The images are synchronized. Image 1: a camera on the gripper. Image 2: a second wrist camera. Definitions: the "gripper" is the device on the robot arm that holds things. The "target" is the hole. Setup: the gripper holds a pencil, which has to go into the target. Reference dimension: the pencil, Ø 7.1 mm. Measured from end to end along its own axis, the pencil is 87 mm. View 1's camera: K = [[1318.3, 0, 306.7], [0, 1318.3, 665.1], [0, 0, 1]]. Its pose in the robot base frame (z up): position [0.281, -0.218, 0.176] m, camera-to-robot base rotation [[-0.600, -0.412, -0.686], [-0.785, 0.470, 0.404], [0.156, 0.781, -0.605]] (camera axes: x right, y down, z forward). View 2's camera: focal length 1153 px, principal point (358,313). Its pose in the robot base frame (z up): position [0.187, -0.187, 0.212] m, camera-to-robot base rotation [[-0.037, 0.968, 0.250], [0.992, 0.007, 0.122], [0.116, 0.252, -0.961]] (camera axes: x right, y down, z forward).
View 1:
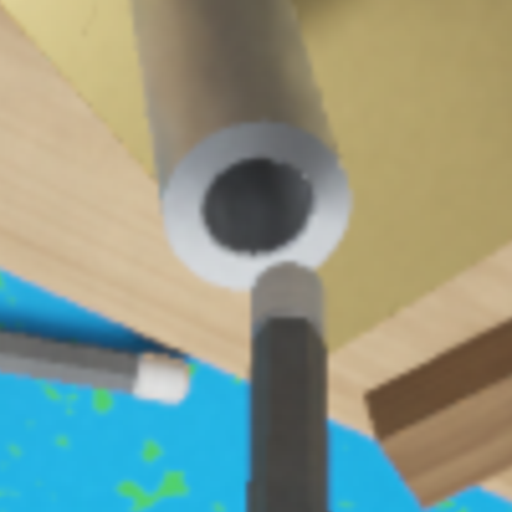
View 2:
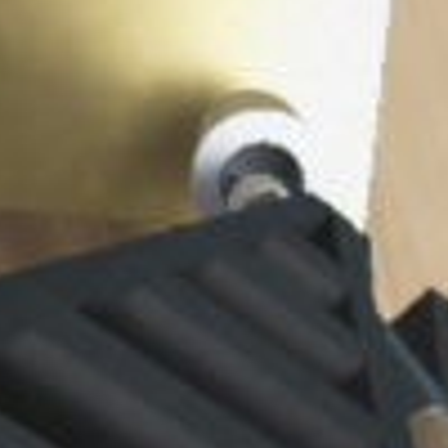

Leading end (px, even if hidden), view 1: (287,286)
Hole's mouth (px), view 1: (257,210)
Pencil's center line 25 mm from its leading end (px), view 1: (288,468)
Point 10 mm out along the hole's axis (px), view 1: (270,267)
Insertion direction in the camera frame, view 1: [-0.16, -0.78, 0.61]
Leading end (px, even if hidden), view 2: (256,200)
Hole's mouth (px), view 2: (263,184)
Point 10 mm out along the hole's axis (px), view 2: (266,195)
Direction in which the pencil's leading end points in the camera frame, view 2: [-0.24, -0.32, 0.92]
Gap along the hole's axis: 14.4 mm
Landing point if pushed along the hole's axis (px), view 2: (253,183)
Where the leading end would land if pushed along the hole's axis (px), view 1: (267,202)

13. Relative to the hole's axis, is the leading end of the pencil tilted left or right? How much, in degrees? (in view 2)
Hard to tell from this view: somewhere between 18 degrees left and 12 degrees right. A closer look or another angle would help.

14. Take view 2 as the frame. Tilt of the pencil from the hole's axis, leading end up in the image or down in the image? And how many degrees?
Can't tell exactly from this view: somewhere between 25 degrees up and 5 degrees down. I'd look again from closer, or from another side.

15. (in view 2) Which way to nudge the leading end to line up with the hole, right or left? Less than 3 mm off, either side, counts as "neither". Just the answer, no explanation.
neither

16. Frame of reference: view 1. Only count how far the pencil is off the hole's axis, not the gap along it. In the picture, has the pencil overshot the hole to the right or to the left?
It has overshot to the right.

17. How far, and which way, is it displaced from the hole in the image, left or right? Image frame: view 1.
1.2 mm right
